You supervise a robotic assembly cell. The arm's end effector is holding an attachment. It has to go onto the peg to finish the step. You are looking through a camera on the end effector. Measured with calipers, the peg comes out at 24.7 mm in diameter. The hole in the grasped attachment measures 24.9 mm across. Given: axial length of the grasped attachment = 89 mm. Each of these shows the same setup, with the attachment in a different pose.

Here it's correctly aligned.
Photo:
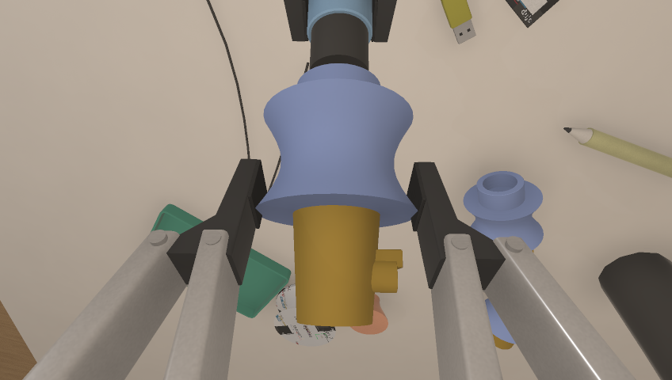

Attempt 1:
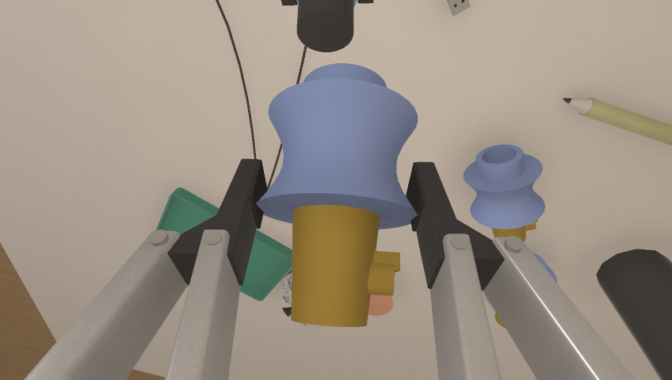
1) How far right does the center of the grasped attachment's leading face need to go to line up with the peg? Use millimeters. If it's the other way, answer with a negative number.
-8.7
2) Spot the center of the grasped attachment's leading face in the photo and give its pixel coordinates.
x=344, y=90
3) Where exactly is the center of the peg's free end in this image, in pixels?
x=325, y=32
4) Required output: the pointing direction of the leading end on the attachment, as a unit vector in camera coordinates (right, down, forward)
[0.07, -0.96, 0.28]

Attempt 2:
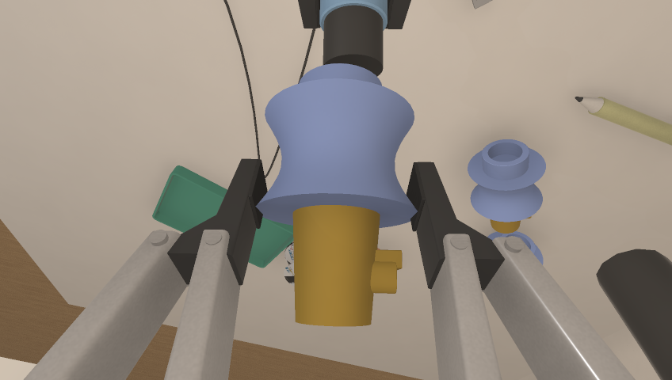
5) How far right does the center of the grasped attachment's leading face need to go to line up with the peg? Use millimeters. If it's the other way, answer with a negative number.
5.0
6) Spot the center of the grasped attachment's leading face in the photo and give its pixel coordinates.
x=340, y=90
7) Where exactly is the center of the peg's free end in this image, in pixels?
x=352, y=69
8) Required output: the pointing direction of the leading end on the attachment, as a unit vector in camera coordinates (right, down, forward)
[0.03, -0.96, 0.29]

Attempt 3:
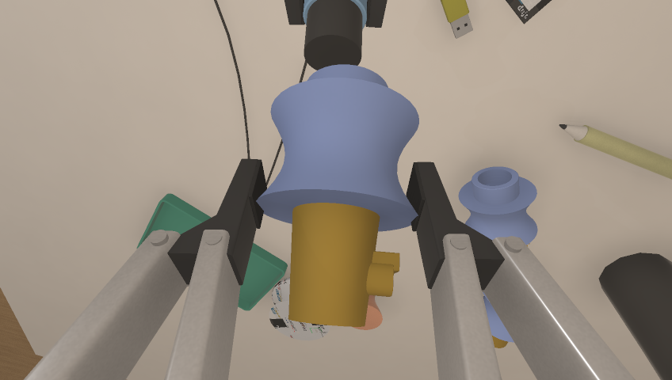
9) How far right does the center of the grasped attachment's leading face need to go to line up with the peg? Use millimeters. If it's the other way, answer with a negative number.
-6.7
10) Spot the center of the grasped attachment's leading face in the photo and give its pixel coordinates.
x=347, y=91
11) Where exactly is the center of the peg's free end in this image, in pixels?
x=332, y=56
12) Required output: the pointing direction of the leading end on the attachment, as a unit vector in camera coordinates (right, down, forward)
[0.09, -0.95, 0.31]

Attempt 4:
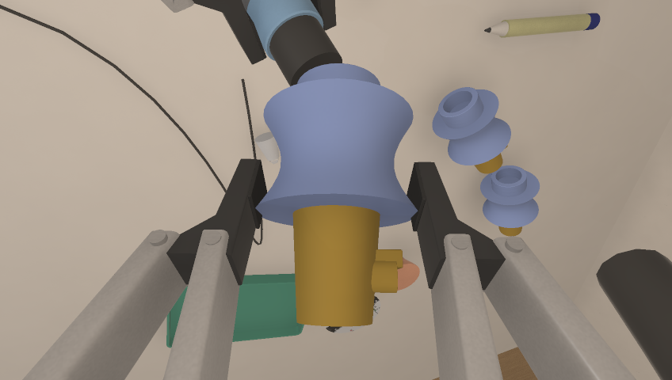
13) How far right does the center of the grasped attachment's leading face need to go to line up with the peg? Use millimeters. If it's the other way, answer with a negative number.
-4.3
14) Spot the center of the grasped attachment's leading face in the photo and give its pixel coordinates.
x=338, y=89
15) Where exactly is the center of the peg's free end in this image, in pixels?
x=317, y=74
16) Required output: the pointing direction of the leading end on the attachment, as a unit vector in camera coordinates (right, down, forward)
[0.02, -0.96, 0.29]

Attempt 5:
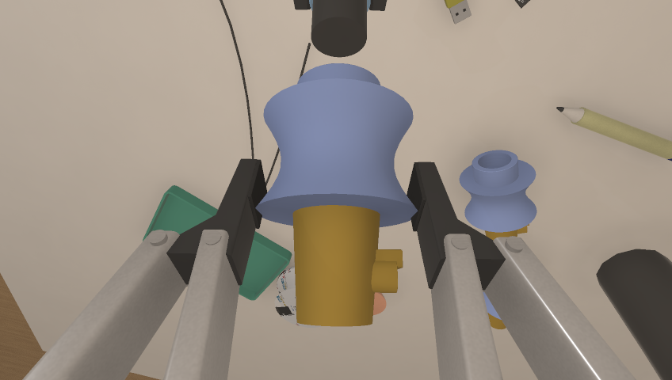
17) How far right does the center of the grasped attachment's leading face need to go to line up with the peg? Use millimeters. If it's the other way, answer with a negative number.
-0.5
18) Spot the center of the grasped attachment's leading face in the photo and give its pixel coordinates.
x=338, y=89
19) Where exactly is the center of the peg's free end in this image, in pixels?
x=338, y=38
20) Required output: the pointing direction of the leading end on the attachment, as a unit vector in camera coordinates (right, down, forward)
[0.02, -0.96, 0.29]

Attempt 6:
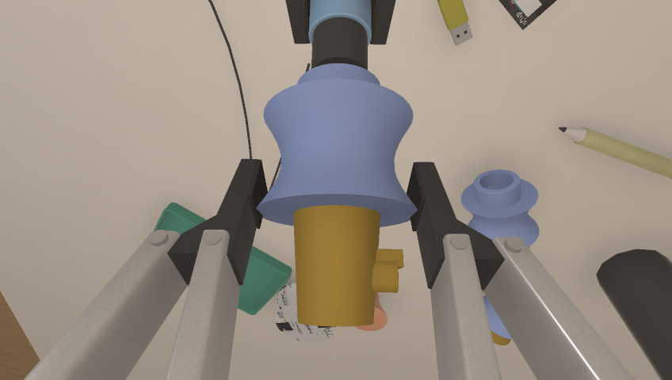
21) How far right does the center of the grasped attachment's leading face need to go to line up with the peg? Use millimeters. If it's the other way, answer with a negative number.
0.2
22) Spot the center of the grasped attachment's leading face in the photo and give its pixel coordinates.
x=338, y=89
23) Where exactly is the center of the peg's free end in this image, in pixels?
x=339, y=75
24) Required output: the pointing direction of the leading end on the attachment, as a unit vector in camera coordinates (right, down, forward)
[0.01, -0.96, 0.29]

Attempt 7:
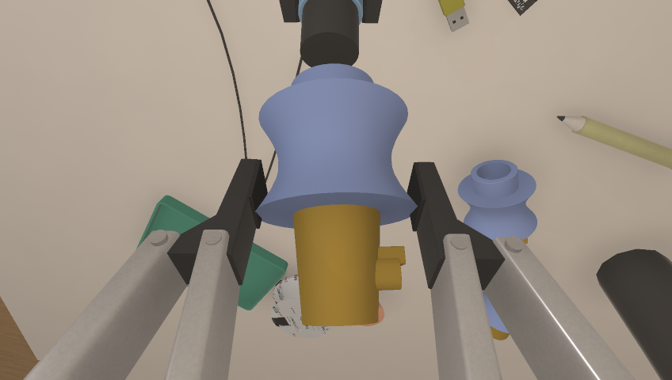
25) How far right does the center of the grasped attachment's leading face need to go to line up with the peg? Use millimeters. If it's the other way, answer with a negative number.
-1.7
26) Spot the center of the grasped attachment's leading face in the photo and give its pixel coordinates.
x=332, y=90
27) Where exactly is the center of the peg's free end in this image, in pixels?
x=329, y=53
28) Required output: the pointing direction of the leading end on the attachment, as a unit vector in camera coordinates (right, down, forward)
[-0.03, -0.95, 0.30]
